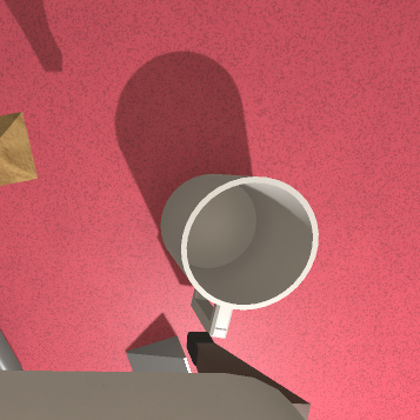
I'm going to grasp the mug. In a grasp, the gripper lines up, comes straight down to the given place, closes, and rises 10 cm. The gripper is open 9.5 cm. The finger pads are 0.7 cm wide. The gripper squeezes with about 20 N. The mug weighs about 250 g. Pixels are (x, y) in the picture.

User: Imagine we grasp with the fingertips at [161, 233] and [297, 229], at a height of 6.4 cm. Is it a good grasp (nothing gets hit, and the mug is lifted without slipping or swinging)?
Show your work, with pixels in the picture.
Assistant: Way in: clear.
The fingers overlap it by 3.0 cm from their tips.
Width at the pads: 8.4 cm
Once gripped, the pads press on it about 10° from head-on.
Weight: about 250 g
Center of mass: [221, 239], 1.0 cm horizontally from the middle of where it's gripped
The pads can hold that.
Answer: Yes
